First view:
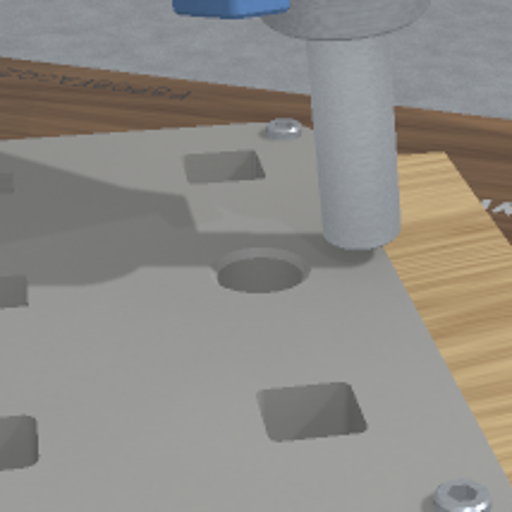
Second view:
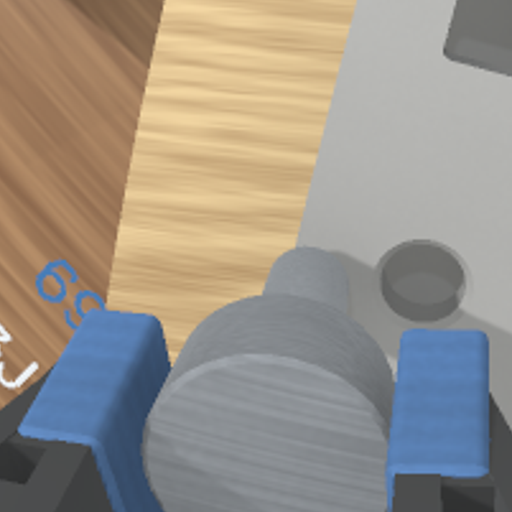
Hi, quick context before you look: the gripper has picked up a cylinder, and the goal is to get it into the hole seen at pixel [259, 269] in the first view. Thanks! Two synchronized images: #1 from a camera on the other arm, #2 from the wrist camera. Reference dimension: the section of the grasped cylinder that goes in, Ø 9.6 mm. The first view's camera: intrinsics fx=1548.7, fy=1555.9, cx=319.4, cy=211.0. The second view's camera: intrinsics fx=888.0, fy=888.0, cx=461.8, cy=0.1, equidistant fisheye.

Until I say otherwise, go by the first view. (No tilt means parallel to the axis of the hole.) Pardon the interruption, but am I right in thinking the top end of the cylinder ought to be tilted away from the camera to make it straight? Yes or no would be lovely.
Yes
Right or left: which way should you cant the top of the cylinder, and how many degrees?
Right, 5 degrees
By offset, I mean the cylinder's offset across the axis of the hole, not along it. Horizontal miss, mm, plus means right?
12.4 mm
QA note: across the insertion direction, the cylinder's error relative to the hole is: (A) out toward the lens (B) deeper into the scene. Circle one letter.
B
